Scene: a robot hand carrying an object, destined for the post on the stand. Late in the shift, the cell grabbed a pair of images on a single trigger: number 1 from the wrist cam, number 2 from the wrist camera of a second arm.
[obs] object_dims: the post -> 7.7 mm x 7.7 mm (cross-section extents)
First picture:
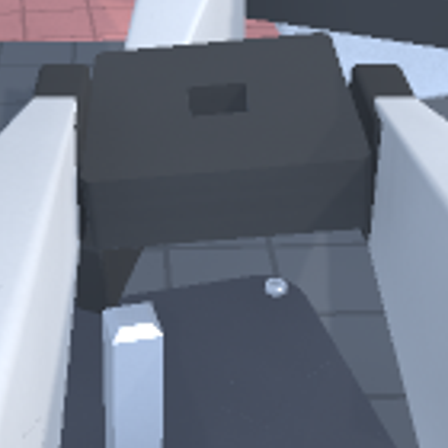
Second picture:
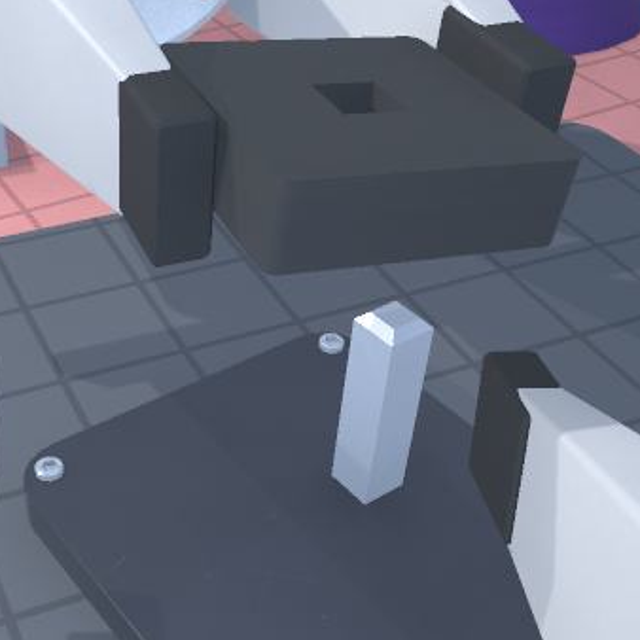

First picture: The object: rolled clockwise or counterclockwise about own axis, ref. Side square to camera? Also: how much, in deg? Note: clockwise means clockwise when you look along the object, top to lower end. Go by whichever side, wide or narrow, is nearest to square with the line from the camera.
Counterclockwise, 0.6 degrees
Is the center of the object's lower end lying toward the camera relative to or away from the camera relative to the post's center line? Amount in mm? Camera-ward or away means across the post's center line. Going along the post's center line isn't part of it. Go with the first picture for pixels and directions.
Away, 3.9 mm
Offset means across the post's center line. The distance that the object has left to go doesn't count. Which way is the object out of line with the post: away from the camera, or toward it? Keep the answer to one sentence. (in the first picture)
It is out of line away from the camera.
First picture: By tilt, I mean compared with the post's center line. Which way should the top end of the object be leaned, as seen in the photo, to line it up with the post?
Right
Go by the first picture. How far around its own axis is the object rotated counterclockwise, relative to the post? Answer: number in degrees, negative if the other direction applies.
-14.3
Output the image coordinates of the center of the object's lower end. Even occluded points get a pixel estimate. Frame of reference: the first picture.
(223, 164)
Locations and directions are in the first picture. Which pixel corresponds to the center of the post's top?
(132, 315)
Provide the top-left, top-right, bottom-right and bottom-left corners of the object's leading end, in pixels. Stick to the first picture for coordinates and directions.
(104, 112), (330, 92), (373, 229), (90, 252)
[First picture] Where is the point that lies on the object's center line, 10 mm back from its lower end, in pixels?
(218, 103)
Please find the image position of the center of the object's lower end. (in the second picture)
(340, 184)
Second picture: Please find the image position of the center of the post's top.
(395, 314)
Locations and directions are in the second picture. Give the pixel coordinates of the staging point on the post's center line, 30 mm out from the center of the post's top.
(430, 112)
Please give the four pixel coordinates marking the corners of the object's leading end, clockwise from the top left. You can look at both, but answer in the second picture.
(146, 127), (398, 114), (557, 247), (263, 278)
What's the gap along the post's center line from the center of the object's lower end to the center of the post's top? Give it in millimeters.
24.6 mm
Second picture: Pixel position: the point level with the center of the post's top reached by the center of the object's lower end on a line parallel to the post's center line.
(320, 349)
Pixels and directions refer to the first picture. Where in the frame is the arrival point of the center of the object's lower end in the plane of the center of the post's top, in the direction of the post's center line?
(217, 300)
